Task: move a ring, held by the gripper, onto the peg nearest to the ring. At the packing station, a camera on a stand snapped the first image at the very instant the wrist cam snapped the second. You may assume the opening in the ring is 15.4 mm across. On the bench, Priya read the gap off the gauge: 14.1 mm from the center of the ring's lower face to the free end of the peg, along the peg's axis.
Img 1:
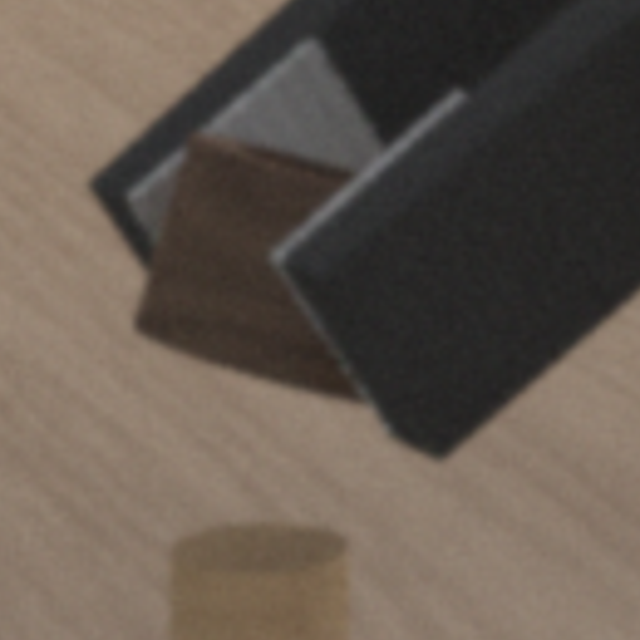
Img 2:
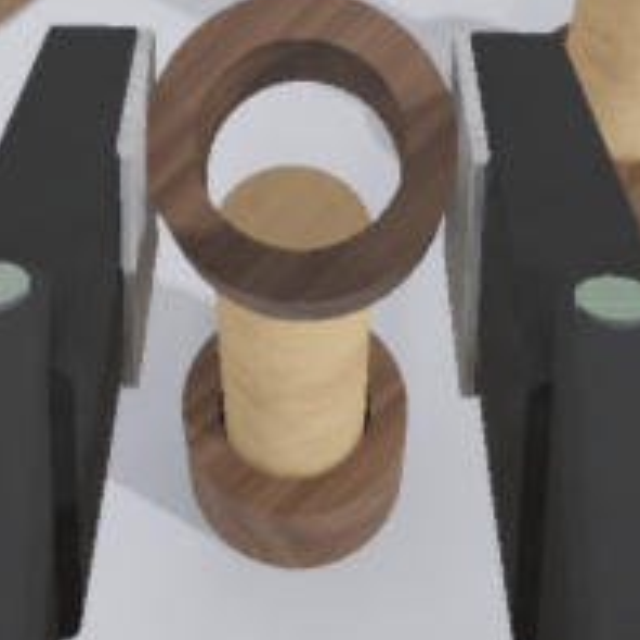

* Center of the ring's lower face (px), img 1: (270, 367)
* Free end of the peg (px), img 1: (258, 548)
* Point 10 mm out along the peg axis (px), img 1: (256, 425)
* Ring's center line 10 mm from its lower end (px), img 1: (306, 245)
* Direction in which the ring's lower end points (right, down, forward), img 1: [-0.28, 0.96, -0.05]
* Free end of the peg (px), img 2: (292, 236)
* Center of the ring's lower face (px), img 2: (303, 176)
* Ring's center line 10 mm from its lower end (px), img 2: (301, 156)
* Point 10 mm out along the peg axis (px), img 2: (291, 180)
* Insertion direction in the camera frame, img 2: [0.05, 0.58, 0.81]
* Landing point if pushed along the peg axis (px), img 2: (303, 256)
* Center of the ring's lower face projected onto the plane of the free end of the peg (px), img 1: (273, 541)
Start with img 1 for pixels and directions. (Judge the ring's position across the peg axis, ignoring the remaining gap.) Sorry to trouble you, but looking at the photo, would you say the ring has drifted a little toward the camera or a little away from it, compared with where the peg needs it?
away
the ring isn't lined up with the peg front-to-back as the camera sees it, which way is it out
back, away from the camera
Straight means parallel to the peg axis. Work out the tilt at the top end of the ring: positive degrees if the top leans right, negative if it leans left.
+17.6°
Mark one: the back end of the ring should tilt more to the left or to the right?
left
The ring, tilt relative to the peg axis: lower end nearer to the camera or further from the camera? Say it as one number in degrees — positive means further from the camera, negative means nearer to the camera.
-9.1
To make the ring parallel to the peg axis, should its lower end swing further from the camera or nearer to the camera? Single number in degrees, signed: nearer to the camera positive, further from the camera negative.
-9.1
